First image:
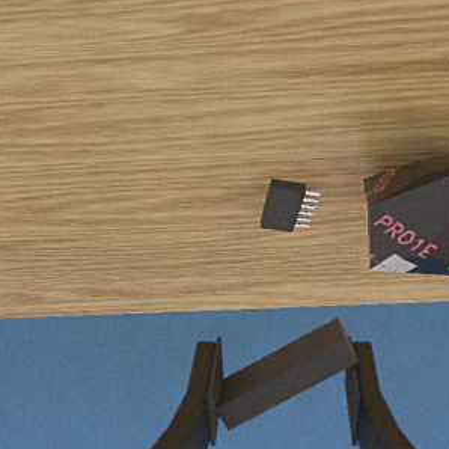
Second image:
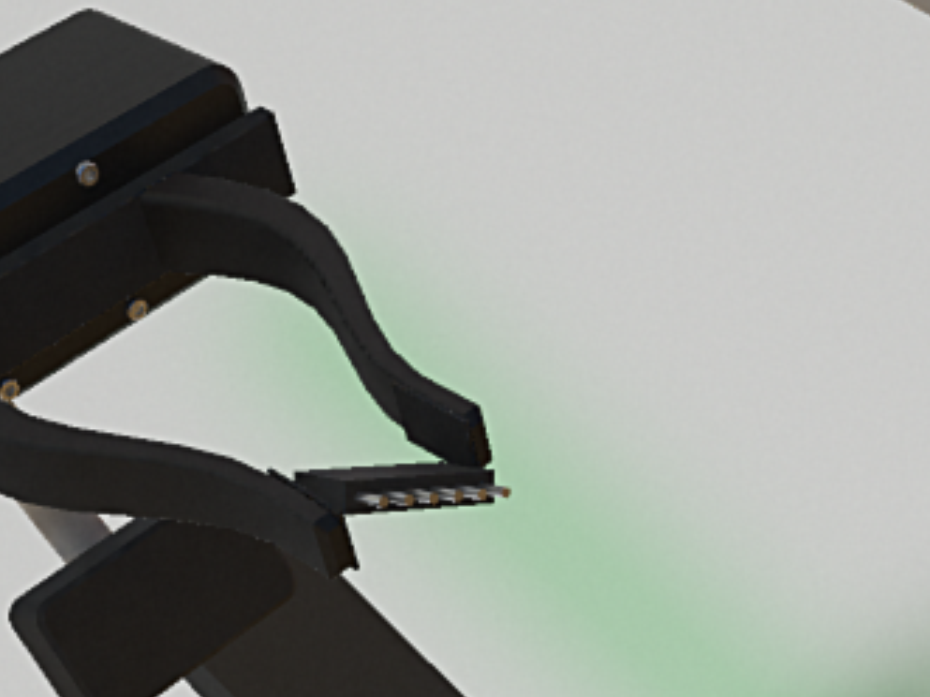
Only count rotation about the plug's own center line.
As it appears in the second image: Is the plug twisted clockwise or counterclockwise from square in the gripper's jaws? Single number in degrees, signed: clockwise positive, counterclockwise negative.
29.2
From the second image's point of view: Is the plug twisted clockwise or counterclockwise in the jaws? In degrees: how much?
Clockwise, 29.2 degrees
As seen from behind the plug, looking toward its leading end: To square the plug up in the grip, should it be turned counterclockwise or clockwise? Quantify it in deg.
Clockwise, 29.2 degrees
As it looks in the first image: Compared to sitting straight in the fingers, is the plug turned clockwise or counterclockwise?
Counterclockwise
